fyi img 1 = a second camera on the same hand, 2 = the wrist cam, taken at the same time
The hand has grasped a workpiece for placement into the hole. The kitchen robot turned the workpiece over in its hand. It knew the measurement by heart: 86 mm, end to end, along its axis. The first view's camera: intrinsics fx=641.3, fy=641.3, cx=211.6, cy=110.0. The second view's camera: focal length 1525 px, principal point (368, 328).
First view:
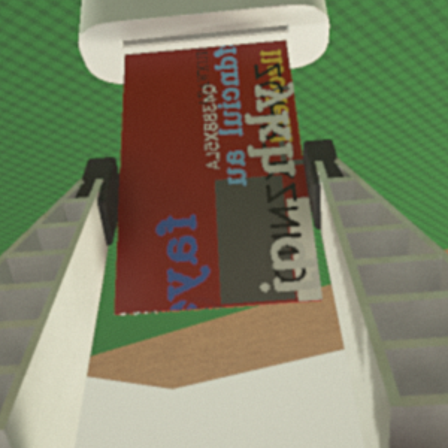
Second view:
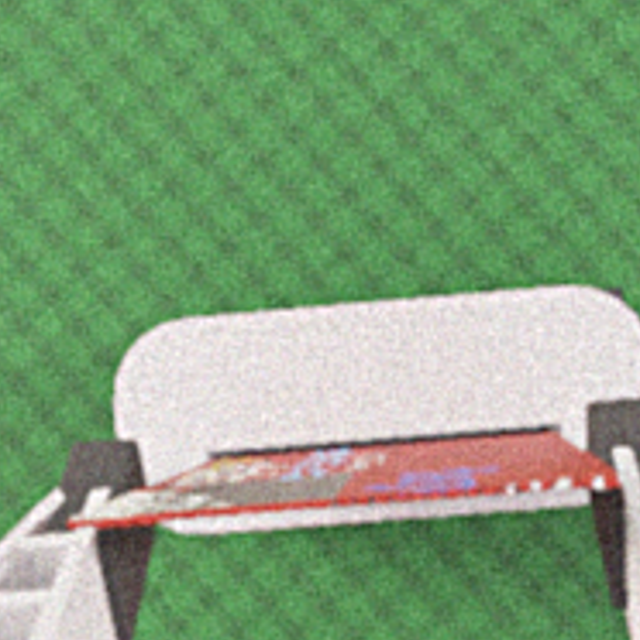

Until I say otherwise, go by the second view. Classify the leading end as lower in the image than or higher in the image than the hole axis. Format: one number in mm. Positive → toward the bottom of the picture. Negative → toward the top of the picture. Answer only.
0.1
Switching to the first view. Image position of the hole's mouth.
(204, 36)
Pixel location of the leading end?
(205, 47)
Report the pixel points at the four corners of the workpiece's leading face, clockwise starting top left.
(128, 53), (282, 39), (282, 41), (129, 54)
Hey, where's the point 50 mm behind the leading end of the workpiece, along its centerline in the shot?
(211, 182)
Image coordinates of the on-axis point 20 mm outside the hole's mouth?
(207, 85)
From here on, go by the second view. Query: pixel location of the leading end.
(382, 449)
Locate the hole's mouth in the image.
(383, 446)
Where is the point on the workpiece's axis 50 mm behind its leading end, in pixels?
(364, 474)
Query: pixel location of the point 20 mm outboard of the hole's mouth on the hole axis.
(376, 455)
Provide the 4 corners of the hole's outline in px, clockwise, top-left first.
(206, 452), (561, 423), (563, 441), (207, 469)
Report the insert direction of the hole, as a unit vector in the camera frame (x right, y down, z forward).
[0.06, 0.01, 1.00]
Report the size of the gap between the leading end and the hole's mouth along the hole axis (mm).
4.7 mm
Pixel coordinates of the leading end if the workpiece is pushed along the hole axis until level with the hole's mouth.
(383, 447)
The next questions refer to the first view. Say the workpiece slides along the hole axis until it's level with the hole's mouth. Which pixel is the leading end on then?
(204, 36)
